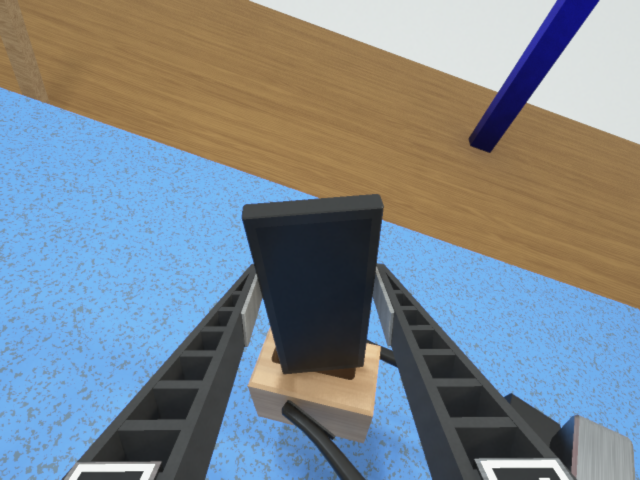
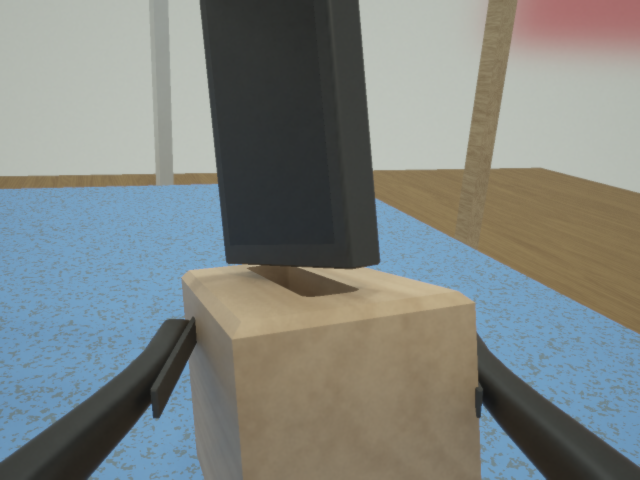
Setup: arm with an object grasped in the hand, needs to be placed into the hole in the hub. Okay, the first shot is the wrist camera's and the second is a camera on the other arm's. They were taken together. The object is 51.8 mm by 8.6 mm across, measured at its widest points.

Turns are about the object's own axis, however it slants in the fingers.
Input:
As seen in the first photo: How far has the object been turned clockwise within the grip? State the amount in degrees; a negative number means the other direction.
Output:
-4
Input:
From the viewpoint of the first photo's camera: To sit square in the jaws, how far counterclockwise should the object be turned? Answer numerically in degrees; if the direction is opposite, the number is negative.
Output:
-4
